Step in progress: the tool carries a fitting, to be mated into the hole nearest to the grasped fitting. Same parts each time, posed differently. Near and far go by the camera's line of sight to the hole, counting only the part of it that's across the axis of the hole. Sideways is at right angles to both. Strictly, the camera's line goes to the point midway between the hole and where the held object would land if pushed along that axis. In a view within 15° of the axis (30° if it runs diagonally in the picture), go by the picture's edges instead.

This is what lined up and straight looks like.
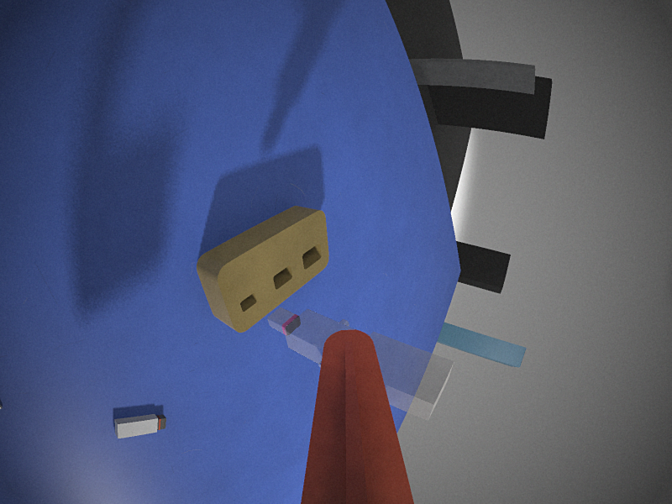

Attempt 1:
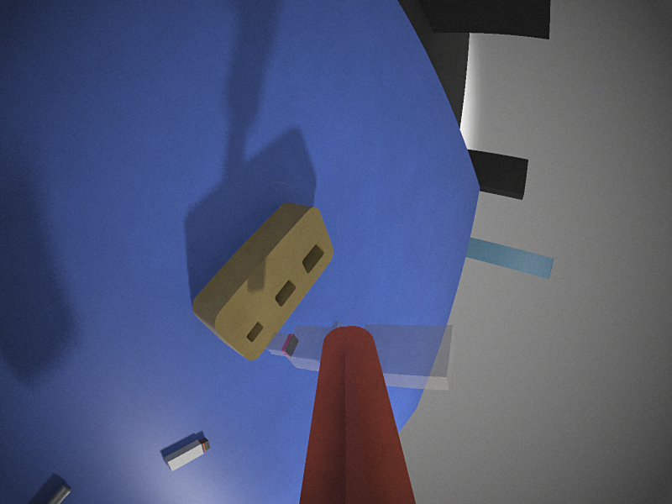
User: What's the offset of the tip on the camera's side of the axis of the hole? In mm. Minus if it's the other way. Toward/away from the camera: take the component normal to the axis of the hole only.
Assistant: -1.8
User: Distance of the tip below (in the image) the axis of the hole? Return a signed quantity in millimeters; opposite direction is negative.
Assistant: 0.2
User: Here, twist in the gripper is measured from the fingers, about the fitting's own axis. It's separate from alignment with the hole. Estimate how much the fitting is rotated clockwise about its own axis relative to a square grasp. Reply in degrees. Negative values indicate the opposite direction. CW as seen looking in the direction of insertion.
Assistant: -14

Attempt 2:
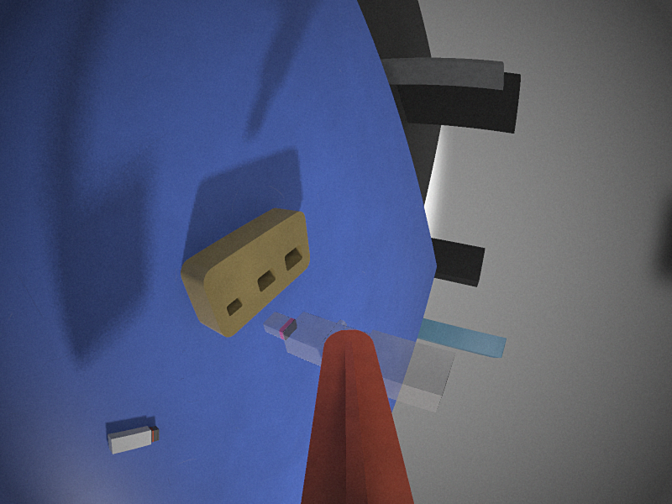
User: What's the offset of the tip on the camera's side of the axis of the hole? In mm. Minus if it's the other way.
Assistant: -0.2
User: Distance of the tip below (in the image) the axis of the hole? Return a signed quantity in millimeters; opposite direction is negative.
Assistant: -0.1
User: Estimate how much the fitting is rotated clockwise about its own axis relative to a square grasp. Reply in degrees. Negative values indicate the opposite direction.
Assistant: 0

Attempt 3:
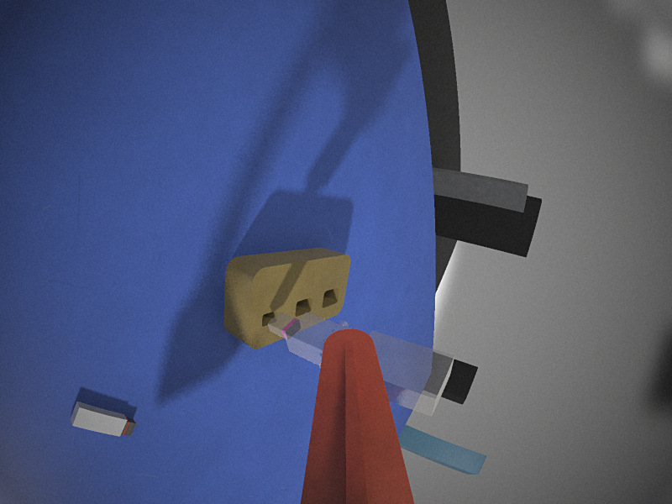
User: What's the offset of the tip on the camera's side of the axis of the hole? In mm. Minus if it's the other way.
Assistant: 0.1
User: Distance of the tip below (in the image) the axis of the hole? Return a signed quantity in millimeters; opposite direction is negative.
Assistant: 0.1
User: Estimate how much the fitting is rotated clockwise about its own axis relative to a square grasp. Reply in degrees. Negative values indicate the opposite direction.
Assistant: 0

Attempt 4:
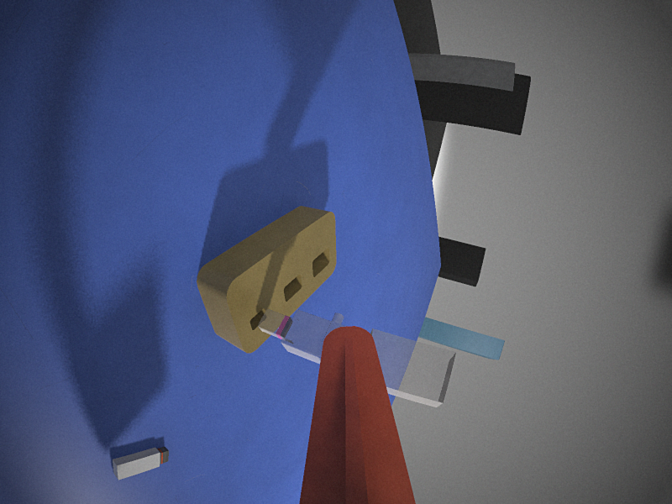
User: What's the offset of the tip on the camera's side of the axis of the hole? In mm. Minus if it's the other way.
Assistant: -0.8
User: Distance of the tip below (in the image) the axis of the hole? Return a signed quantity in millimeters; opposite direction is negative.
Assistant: -1.2
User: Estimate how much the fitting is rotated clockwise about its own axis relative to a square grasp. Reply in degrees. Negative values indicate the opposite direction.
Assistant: -21

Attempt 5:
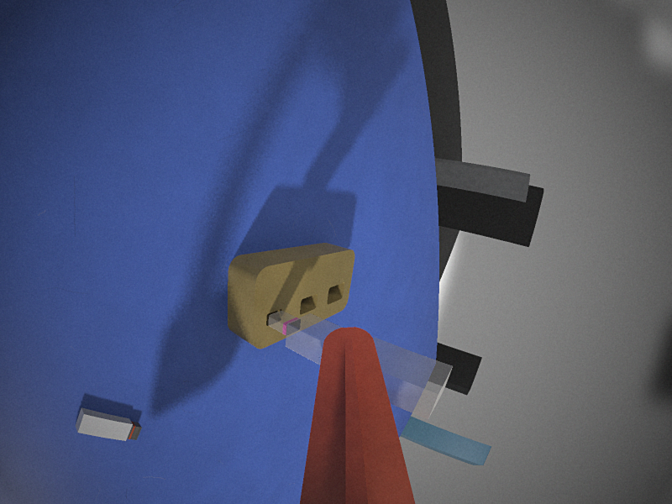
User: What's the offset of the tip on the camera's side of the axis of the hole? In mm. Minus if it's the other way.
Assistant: 0.0
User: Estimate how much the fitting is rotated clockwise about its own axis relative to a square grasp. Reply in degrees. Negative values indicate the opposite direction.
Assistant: 20

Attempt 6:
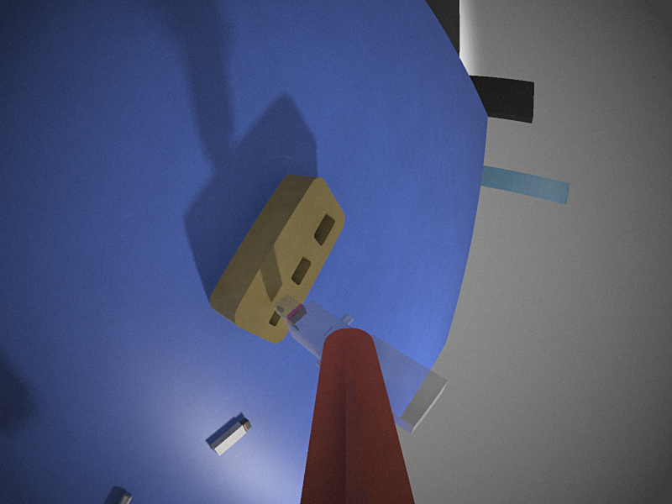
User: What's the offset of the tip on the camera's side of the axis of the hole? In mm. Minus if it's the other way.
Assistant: 5.6
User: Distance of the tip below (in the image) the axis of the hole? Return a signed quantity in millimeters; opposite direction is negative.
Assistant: -8.0
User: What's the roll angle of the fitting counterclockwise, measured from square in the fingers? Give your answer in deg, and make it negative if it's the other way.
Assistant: 11

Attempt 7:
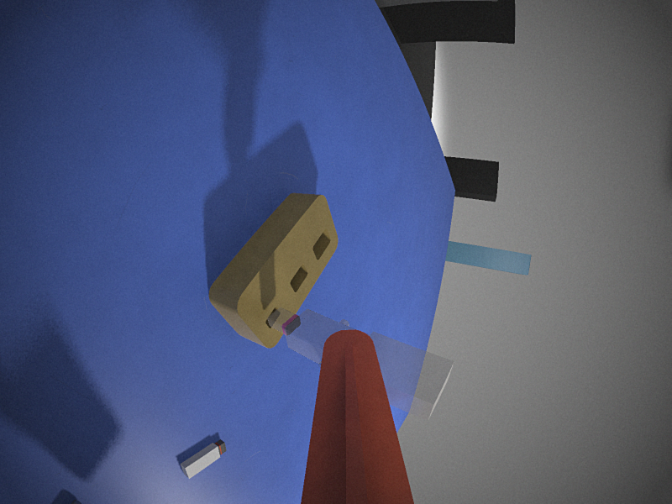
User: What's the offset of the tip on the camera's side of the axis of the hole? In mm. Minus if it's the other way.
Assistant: 5.0
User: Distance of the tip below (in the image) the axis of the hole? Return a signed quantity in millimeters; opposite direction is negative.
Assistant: -1.0
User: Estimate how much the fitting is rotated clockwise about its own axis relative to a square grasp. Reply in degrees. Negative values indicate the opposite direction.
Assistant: 0
